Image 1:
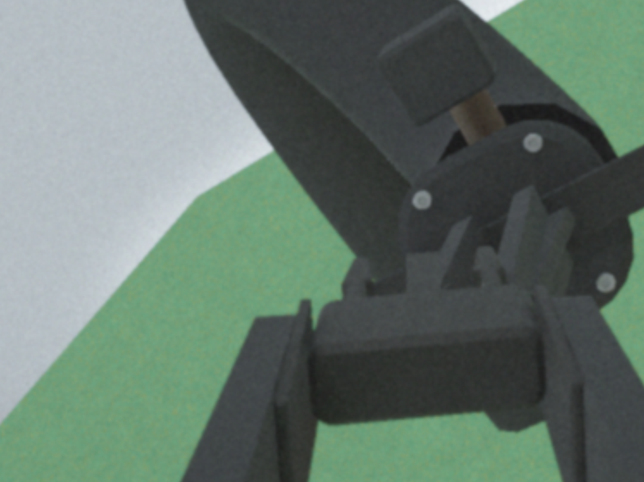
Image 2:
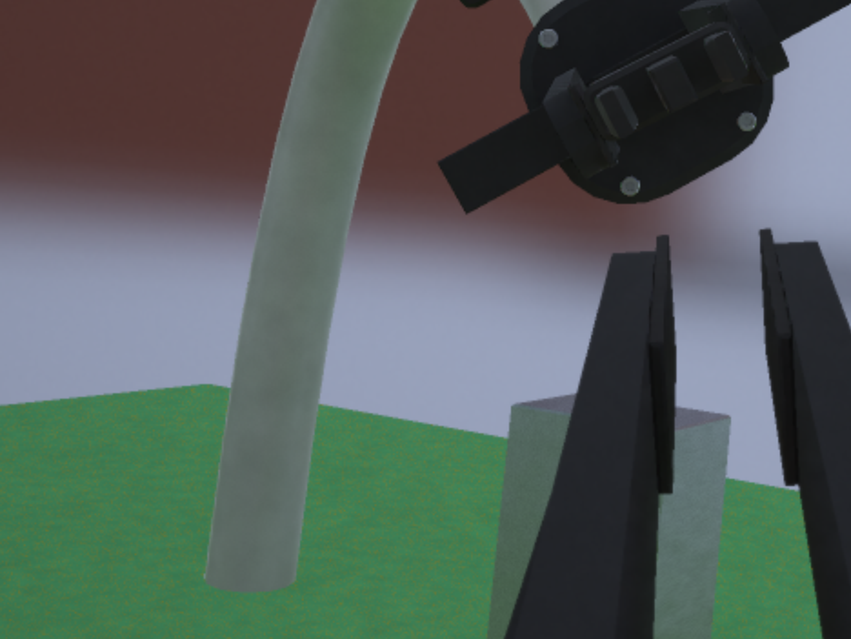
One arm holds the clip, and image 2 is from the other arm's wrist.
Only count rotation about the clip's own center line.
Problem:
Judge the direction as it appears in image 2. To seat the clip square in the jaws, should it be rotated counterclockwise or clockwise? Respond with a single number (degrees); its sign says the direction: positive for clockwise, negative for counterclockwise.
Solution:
-2
